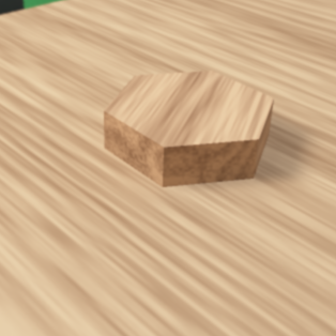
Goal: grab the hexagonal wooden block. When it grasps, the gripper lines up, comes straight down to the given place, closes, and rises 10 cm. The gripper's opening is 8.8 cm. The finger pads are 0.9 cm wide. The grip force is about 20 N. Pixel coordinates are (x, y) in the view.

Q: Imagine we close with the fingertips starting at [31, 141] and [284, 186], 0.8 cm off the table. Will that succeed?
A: No
